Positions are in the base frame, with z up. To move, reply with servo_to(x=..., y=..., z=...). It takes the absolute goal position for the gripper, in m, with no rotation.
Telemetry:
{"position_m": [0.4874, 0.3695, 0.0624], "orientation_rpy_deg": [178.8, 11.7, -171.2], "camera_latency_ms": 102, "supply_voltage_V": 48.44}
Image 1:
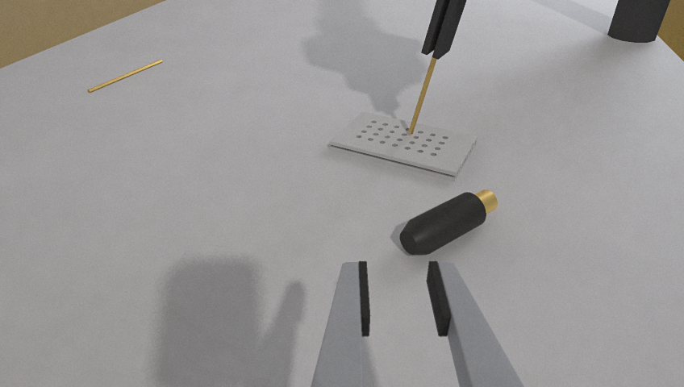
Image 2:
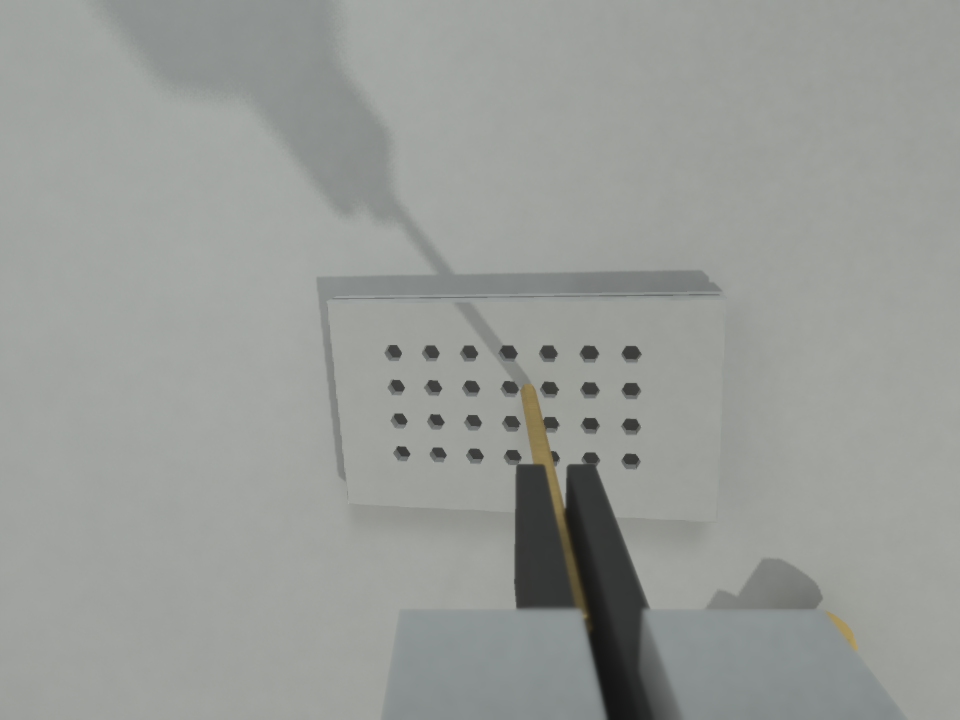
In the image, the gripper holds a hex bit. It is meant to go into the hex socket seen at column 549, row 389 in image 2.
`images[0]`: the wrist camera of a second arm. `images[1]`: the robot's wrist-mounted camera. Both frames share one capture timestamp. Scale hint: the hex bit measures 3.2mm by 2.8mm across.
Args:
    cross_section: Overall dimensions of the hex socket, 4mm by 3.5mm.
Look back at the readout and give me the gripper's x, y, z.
[0.4874, 0.3695, 0.0624]
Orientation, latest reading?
[178.8, 11.7, -171.2]
